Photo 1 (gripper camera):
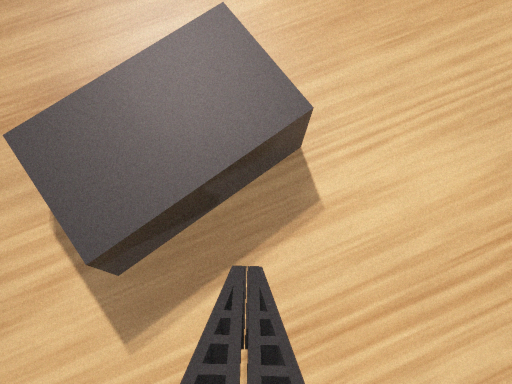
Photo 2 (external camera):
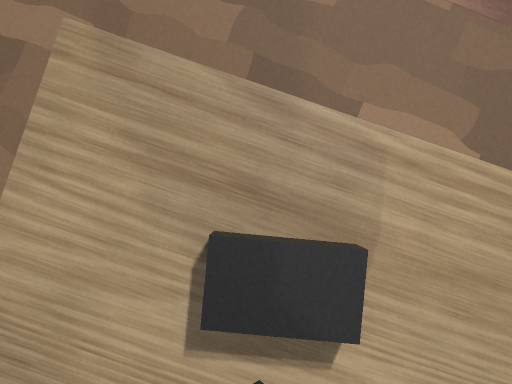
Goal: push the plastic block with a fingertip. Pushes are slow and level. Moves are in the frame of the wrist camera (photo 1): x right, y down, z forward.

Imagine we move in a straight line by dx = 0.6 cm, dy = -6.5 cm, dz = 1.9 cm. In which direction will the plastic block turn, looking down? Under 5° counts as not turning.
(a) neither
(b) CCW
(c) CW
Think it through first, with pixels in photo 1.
The push goes from (246, 275) to (263, 91).
In photo 1, it goes mostly up.
The center of mass is at (169, 141). Projected to the push's height, it's at (164, 129).
The push's line passes right of the center of mass.
Pushing up, right of the center of mass, turns it counterclockwise.
Answer: b

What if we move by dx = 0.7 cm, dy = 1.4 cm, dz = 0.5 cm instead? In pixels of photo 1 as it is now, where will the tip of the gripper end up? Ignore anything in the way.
(268, 314)

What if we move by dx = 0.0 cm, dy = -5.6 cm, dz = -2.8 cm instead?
(244, 85)

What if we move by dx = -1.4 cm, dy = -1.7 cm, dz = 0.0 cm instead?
(204, 223)

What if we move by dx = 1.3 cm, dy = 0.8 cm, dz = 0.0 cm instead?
(286, 300)
